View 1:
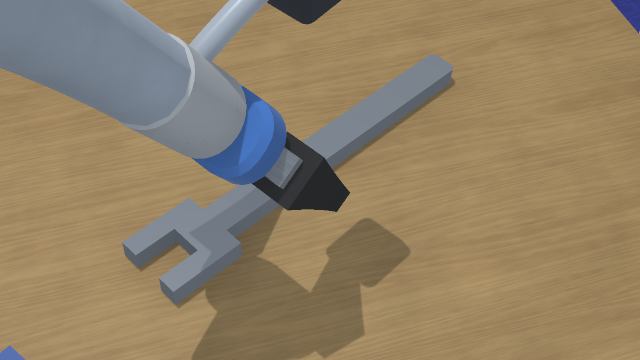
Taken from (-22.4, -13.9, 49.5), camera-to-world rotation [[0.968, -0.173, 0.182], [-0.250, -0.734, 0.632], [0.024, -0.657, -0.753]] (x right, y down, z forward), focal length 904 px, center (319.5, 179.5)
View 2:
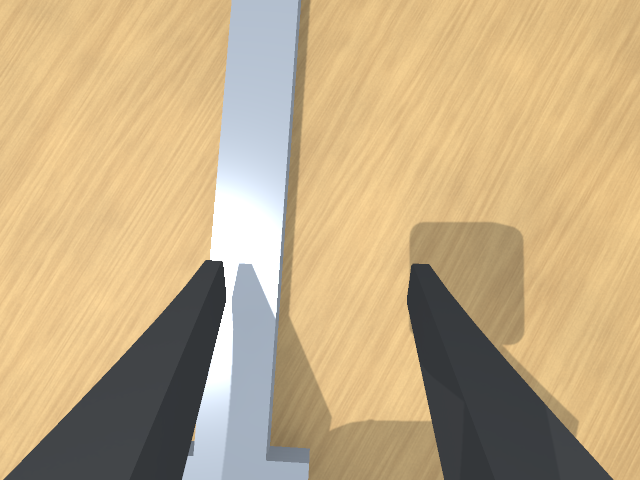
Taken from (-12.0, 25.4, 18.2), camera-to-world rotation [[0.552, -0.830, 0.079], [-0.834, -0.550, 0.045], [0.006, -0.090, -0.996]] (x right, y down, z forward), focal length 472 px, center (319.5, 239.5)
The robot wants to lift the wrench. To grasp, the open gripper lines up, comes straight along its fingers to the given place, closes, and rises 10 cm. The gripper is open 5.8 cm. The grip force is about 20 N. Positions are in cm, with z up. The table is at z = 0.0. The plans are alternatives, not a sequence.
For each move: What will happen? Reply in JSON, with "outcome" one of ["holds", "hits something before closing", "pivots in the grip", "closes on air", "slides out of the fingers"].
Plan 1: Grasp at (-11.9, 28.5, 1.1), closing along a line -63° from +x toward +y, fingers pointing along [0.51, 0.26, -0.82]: {"outcome": "holds"}
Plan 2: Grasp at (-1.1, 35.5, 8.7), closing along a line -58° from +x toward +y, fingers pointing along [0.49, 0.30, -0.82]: {"outcome": "closes on air"}
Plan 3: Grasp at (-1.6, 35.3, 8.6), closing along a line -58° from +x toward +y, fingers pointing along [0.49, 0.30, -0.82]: {"outcome": "closes on air"}
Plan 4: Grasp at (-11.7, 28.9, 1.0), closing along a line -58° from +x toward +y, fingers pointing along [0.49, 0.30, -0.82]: {"outcome": "holds"}
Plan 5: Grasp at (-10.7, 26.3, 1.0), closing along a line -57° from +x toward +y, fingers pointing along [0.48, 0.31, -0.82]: {"outcome": "hits something before closing"}
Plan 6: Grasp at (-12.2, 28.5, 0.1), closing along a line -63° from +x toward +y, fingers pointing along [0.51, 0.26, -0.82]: {"outcome": "hits something before closing"}
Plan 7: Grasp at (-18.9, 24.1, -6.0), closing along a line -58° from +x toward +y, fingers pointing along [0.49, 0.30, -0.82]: {"outcome": "hits something before closing"}
